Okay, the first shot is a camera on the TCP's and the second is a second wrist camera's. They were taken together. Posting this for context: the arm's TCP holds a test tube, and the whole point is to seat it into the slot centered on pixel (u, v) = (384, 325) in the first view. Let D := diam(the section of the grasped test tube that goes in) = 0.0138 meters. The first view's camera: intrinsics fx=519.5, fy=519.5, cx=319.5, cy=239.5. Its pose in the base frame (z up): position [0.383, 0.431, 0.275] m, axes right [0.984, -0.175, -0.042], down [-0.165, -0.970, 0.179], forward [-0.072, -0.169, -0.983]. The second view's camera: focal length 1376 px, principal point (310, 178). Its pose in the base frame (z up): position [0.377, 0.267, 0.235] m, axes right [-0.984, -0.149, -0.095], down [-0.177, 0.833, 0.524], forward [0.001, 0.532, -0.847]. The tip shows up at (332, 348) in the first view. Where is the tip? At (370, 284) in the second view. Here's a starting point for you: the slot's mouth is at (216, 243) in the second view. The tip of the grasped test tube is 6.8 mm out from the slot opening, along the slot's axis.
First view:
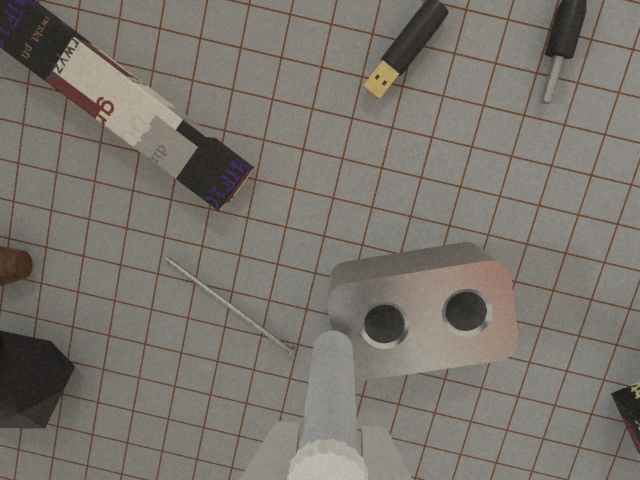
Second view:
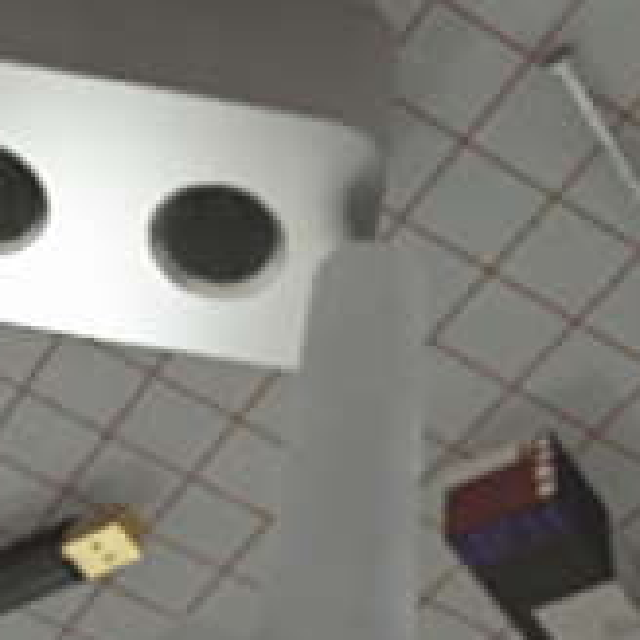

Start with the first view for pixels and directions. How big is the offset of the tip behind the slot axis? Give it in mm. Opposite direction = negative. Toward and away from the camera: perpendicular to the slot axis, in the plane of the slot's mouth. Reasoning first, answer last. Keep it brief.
The first view: tip at (332, 348), slot at (384, 325)
The second view: tip at (370, 284), slot at (216, 243)
Let g be the gap along the axis, d the offset away from the first view's camera, and s the offset to the right in the first view
s ≈ -19.0 mm
In the first view it looks 3.9 mm out along the axis: 0.34 g + 0.93 d + 0.14 s = 3.9
In the second view it looks 0.0 mm out along the axis: 0.58 g - 0.81 d + 0.02 s = 0.0
Solving: g = 7.0 mm, d = 4.5 mm
Answer: 4.5

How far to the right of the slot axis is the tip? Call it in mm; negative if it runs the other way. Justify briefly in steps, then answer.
Tip at (332, 348), slot at (384, 325)
Gap along the axis ≈ 6.8 mm
Pushed straight in, it lands at (333, 341)
Its miss has a component of 52.6 px to the left
Scale that way ≈ 2.77 px/mm
Offset = 52.6 / 2.77 = 19.0 mm
Answer: -19.0

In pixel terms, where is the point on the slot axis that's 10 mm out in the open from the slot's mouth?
(387, 335)

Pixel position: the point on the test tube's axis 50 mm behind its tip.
(330, 423)

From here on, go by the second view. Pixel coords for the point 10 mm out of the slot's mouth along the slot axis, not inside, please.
(203, 291)

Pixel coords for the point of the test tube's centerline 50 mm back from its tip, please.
(335, 622)

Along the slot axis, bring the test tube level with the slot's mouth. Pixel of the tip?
(373, 252)
